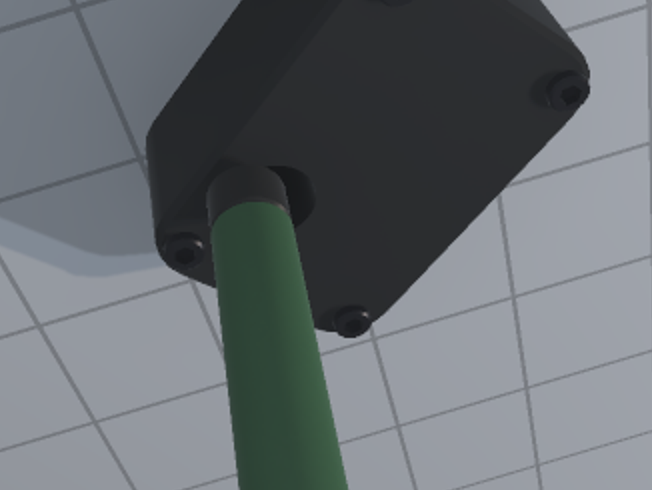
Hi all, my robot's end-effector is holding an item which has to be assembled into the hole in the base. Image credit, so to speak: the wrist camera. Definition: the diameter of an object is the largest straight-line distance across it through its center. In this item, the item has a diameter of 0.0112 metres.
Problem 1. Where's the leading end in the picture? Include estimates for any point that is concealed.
(245, 192)
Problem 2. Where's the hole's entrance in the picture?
(272, 201)
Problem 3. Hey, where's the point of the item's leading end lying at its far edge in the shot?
(251, 216)
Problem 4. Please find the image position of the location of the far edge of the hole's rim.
(280, 234)
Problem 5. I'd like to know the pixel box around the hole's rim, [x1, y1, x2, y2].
[228, 165, 316, 235]
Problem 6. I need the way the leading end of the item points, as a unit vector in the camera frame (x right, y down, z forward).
[-0.14, -0.61, 0.78]
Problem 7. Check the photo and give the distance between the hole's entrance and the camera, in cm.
15.0 cm
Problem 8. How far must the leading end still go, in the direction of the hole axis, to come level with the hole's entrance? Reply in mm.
1.5 mm
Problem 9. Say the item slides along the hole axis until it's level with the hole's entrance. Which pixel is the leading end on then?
(244, 185)
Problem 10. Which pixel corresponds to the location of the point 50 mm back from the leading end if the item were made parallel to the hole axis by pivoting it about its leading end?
(310, 483)
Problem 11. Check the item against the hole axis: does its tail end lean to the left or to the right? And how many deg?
left, 2°
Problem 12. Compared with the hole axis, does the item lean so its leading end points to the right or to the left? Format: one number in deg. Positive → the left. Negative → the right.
-2
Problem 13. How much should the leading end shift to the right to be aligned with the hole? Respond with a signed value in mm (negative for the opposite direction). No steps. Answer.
3.5
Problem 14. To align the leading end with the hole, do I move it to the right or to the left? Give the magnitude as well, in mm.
right, 3.5 mm
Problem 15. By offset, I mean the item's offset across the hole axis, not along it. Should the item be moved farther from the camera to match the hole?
Yes
